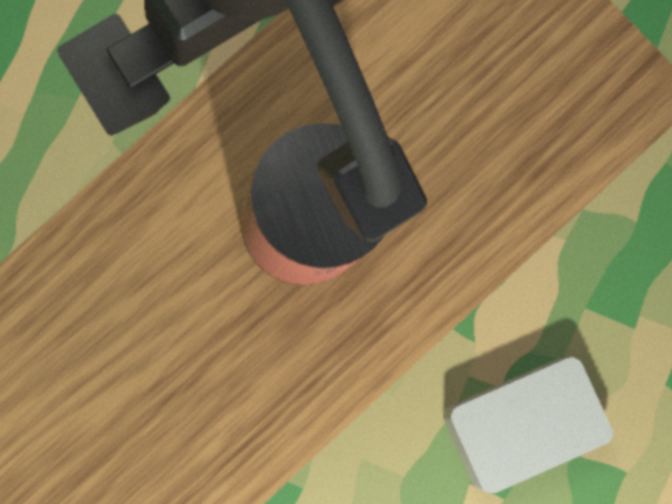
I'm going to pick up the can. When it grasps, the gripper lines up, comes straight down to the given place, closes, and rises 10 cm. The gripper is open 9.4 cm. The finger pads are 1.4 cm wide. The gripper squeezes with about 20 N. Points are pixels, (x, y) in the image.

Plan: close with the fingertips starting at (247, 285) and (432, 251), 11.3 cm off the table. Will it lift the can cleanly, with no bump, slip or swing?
No
